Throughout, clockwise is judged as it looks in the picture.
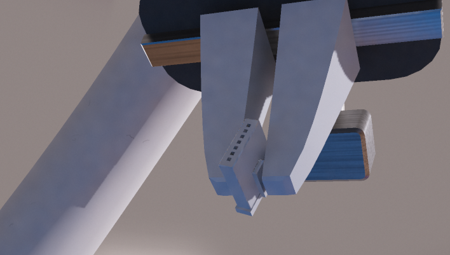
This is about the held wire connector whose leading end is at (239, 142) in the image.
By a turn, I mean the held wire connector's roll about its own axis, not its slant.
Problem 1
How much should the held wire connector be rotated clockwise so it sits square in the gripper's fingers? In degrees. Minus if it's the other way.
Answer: -16

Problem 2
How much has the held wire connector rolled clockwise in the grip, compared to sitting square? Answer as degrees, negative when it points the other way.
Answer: 16
